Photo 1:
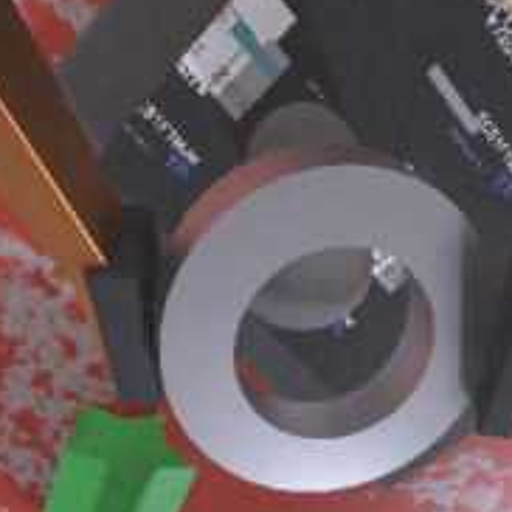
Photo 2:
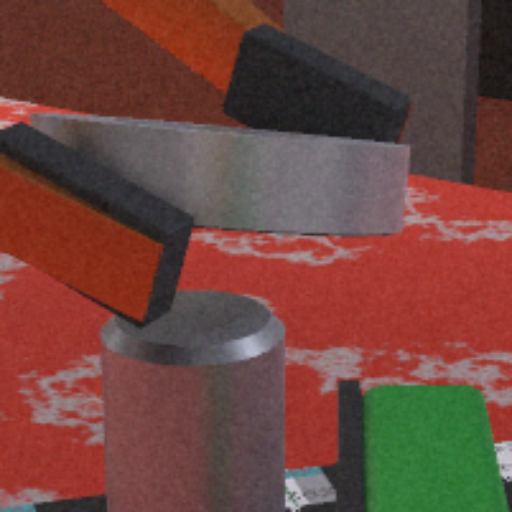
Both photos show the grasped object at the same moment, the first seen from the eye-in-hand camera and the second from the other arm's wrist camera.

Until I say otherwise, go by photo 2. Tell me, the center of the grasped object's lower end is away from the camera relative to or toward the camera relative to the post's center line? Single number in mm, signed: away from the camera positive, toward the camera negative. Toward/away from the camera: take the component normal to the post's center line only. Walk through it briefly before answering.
Photo 2: leading end at (215,214), post at (193,316)
Photo 1: leading end at (317,318), post at (300,267)
Let g be the gap along the axis, d the offset away from photo 2's camera, and s the offset to the right in photo 2
s ≈ 3.2 mm
In photo 2 it looks 13.5 mm out along the axis: 0.93 g + 0.36 d = 13.5
In photo 1 it looks 3.0 mm across the axis (right is positive): 0.84 d + 0.55 s = 3.0
Solving: g = 13.9 mm, d = 1.5 mm
Answer: 1.5

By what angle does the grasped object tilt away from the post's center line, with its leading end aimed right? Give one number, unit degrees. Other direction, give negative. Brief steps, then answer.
Leading end at (215,214)
10 mm back along its center line: (221,139)
If it were straight, that would be at (214,141)
The difference has a component of 7.2 px right
At about 7.68 px/mm, that's 7.2 / 7.68 = 0.9 mm
Its rear end leans asin(0.9 / 10) = 5° that way, so its leading end points left
Answer: -5

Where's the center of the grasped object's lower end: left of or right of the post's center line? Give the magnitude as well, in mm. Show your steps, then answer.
Leading end at (215,214), post at (193,316)
Gap along the axis ≈ 13.9 mm
Pushed straight on, it lands at (217,312)
Its miss has a component of 24.3 px right
Scale that way ≈ 7.48 px/mm
Offset = 24.3 / 7.48 = 3.2 mm
Answer: Right, 3.2 mm

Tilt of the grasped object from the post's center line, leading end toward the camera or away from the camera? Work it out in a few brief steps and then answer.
If it were straight, the grasped object would be seen about 72° from end-on
It's seen about 86° from end-on
Its rear end leans 86 - 72 = 14° away from the camera, so its leading end points toward the camera
Answer: Toward

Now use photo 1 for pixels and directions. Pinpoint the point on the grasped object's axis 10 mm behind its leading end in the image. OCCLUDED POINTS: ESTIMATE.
(334,347)

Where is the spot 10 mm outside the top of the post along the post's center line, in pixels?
(298,293)

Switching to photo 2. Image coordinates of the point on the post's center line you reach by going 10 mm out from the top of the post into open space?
(191,246)

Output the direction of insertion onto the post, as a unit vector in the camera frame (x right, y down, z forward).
[-0.02, 0.94, 0.35]

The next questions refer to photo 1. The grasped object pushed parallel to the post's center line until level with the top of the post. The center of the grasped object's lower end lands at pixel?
(317,279)

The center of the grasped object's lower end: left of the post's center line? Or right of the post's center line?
Right

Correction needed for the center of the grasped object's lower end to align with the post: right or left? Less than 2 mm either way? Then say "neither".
Left

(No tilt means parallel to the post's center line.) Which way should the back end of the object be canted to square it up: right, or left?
It should be canted left.

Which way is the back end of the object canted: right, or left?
It's canted right.
